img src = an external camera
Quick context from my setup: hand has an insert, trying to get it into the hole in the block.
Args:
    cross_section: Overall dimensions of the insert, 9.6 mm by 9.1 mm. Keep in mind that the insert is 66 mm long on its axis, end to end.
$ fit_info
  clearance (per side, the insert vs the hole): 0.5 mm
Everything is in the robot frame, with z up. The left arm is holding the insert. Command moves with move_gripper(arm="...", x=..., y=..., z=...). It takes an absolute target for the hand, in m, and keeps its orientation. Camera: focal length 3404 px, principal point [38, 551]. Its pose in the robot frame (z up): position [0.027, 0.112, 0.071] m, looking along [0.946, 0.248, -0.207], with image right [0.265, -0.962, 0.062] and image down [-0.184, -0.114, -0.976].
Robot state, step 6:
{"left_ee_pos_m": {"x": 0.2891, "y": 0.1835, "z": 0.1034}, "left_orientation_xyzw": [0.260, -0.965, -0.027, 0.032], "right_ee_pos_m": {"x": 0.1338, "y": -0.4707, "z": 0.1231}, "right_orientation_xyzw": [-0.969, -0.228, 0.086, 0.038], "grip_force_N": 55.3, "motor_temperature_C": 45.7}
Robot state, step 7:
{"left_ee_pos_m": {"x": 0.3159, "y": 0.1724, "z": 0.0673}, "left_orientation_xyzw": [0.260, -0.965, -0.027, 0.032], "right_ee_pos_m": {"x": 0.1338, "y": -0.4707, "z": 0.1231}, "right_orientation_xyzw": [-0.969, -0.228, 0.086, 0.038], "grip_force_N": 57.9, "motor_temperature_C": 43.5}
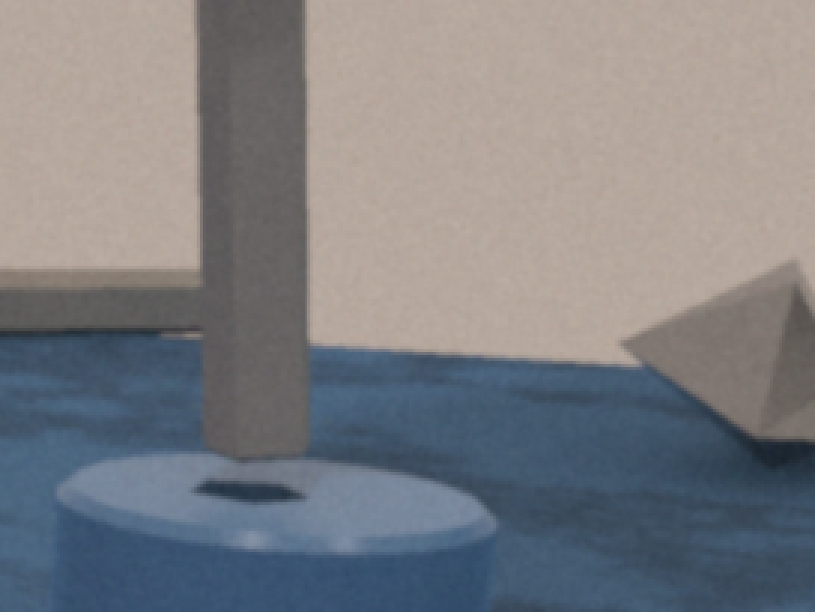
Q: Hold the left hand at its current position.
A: move_gripper(arm="left", x=0.3159, y=0.1724, z=0.0673)
